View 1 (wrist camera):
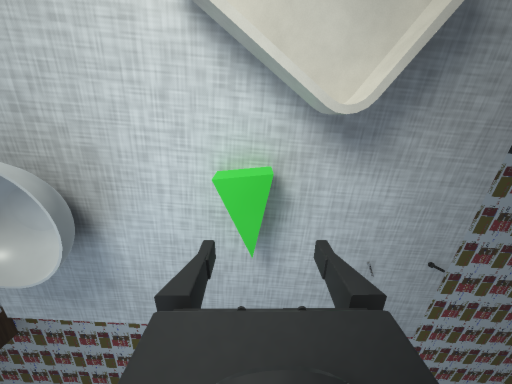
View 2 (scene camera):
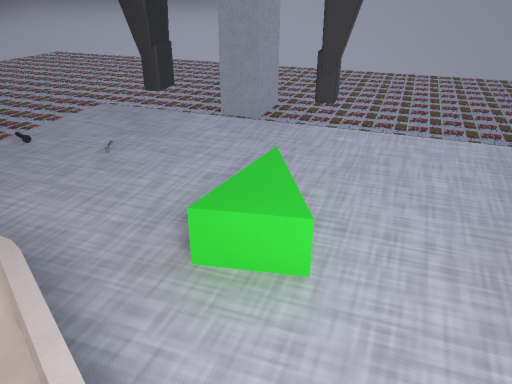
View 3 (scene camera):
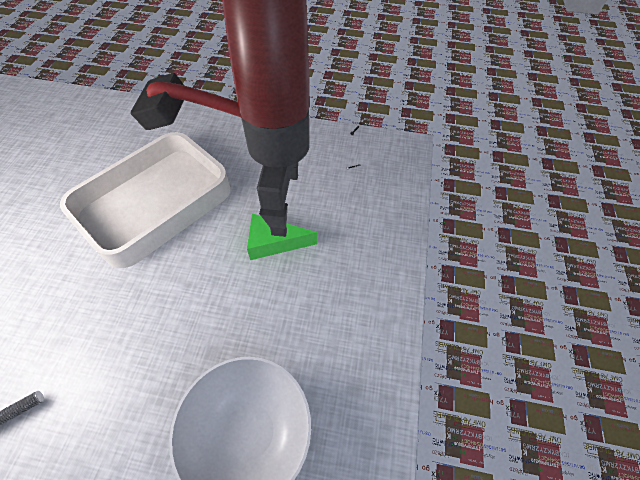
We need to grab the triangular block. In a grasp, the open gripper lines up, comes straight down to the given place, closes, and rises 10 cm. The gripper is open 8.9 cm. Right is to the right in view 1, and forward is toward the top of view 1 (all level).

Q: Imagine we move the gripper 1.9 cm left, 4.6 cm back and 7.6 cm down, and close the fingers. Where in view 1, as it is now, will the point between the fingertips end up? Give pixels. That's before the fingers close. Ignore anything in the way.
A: (247, 243)

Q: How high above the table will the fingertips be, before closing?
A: 0.5 cm

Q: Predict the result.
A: It's held firmly, and lifts cleanly.

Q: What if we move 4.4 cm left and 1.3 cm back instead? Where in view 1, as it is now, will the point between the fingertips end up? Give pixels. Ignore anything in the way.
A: (216, 261)
